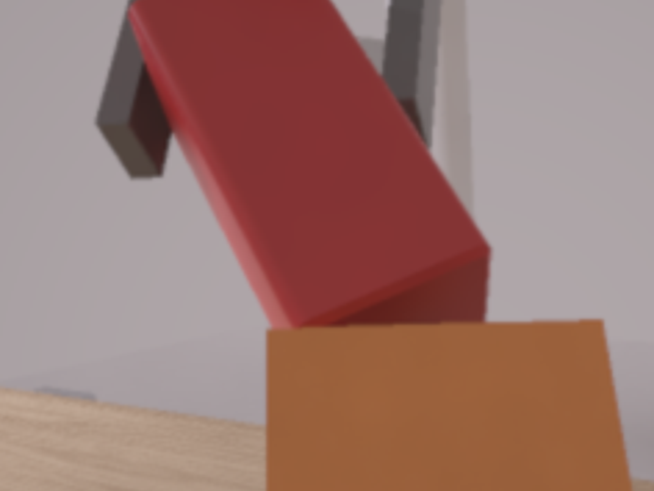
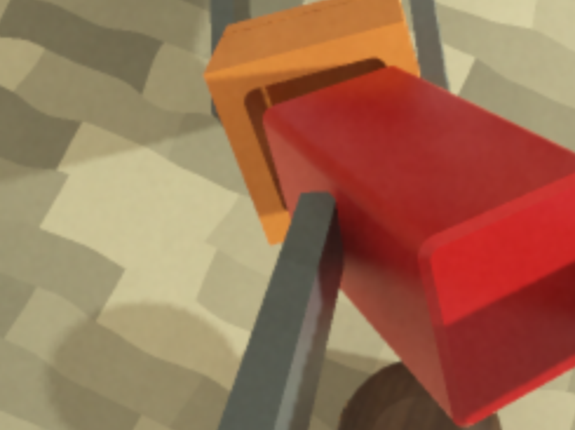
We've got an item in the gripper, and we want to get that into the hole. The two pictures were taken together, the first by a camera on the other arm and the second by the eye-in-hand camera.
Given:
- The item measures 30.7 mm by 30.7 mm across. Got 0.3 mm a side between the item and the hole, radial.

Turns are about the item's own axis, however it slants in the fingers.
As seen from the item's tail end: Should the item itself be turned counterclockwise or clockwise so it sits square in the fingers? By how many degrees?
clockwise, 10.3 deg
